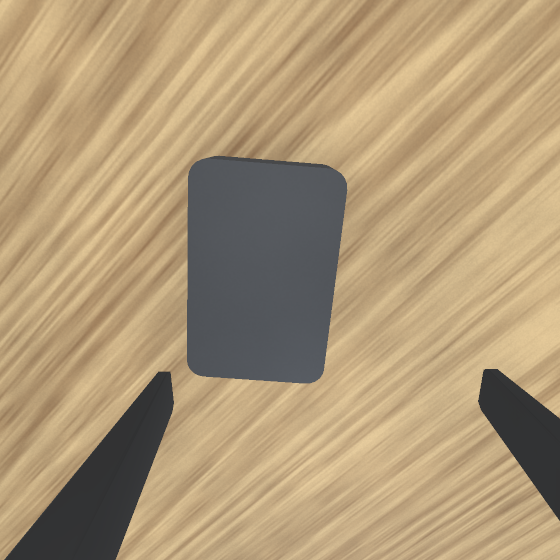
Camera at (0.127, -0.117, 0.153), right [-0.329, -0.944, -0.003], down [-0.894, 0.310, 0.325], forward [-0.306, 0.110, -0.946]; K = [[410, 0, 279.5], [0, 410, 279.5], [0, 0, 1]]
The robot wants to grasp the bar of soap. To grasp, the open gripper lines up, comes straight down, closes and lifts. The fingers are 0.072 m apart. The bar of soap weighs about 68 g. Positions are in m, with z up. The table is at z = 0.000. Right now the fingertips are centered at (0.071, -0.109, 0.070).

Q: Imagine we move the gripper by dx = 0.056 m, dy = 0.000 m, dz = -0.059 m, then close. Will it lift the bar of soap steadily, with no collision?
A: No
